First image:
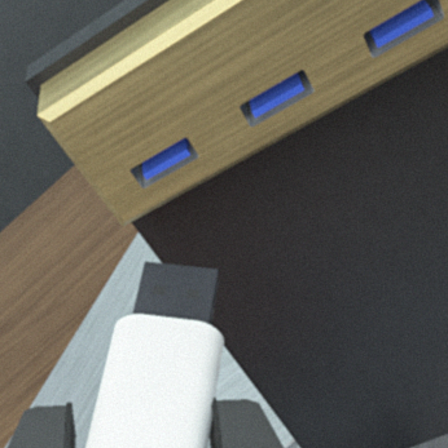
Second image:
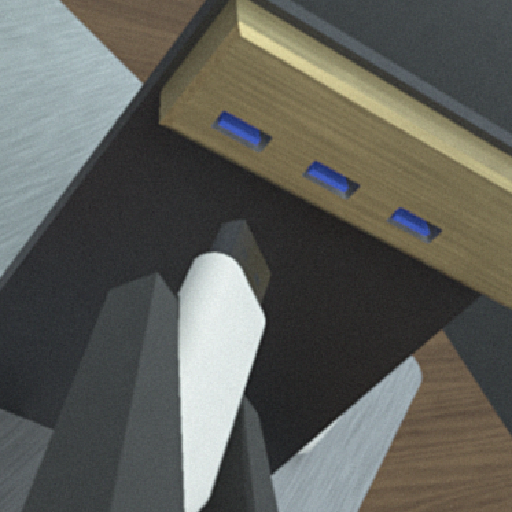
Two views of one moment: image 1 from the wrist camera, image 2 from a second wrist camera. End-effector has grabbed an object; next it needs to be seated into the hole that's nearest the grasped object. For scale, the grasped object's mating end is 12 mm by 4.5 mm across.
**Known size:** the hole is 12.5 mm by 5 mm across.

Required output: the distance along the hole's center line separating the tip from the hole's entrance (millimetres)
32.1 mm
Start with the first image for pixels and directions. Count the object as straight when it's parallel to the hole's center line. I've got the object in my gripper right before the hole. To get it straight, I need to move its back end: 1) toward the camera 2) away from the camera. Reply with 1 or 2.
1
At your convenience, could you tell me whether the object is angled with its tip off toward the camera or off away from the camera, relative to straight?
Toward
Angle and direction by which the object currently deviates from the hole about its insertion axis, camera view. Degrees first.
30° clockwise
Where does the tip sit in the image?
(181,273)
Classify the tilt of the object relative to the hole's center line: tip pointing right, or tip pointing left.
Right
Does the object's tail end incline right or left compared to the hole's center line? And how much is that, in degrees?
Left, 13°
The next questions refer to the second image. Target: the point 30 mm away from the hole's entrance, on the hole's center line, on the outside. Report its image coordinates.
(250,232)
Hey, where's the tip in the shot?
(246,248)
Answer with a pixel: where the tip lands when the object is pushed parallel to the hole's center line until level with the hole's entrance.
(238,138)
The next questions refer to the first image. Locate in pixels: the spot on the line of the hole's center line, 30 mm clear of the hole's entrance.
(173,258)
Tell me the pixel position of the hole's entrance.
(164,163)
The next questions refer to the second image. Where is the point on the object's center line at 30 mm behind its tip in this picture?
(197,374)
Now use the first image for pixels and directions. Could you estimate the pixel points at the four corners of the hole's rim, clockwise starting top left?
(129,169), (186,136), (199,157), (142,189)
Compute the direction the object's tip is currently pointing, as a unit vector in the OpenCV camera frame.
[0.19, -0.85, 0.50]
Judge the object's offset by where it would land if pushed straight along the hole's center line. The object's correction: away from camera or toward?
Toward the camera.
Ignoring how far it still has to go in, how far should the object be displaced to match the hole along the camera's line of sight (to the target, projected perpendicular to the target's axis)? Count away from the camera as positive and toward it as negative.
-1.5 mm
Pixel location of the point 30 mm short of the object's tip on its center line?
(149,434)
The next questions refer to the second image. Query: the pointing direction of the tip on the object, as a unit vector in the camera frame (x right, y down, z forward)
[0.30, -0.42, 0.86]
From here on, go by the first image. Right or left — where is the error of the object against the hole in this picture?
Right
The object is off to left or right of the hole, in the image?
Right
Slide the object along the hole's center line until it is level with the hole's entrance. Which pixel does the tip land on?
(170,169)
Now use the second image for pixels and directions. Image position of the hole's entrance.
(242,132)
